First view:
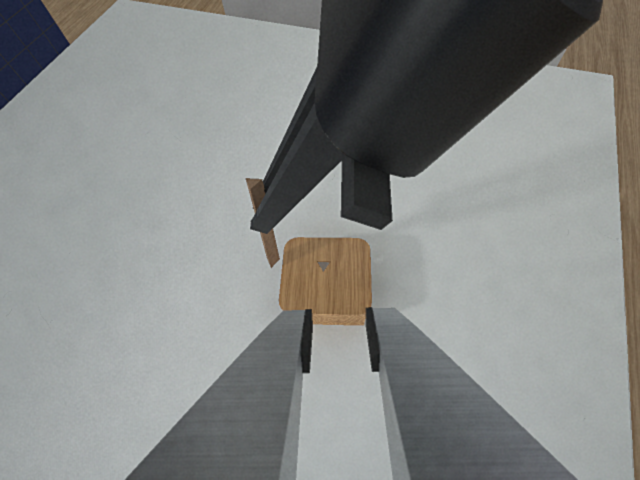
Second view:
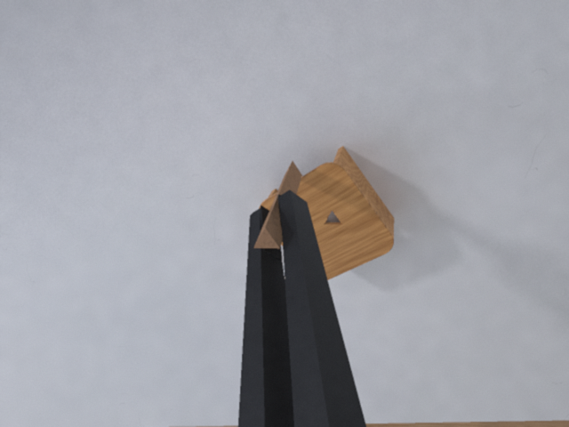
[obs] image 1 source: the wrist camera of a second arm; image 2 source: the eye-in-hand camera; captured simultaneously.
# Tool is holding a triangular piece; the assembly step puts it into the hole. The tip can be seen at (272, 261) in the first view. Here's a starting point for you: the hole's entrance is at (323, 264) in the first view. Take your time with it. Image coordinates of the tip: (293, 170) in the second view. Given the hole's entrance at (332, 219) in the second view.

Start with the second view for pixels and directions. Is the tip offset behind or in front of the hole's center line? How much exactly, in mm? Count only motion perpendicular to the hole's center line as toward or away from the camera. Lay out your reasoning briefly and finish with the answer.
The second view: tip at (293, 170), hole at (332, 219)
The first view: tip at (272, 261), hole at (323, 264)
Let g be the gap along the axis, d the offset away from the second view's camera, and s the offset to the right in the second view
s ≈ -26.7 mm
In the second view it looks -17.1 mm out along the axis: 0.51 g + 0.85 d + 0.11 s = -17.1
In the first view it looks 4.6 mm out along the axis: 0.45 g - 0.8 d + 0.4 s = 4.6
Solving: g = 2.1 mm, d = -17.9 mm
=> In front, 17.9 mm
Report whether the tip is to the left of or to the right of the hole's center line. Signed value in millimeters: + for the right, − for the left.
-26.7
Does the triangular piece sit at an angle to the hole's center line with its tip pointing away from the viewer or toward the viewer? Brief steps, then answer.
Tip at (293, 170)
50 mm back along its center line: (275, 215)
If it were straight, that would be at (262, 223)
The difference has a component of 11.9 px toward the viewer
At about 2.3 px/mm, that's 11.9 / 2.3 = 5.2 mm
Its tail end leans asin(5.2 / 50) = 6° that way, so its tip points away from the viewer
=> Away
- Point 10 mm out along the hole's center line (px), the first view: (322, 257)
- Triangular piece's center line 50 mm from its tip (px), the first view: (259, 208)
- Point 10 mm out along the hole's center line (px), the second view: (329, 230)
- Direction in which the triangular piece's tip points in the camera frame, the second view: [0.14, -0.42, 0.90]
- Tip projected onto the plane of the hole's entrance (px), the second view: (294, 168)
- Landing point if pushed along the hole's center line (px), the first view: (273, 263)
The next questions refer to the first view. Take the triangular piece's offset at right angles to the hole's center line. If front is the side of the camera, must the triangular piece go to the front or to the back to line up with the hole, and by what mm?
To the front, 8.6 mm.
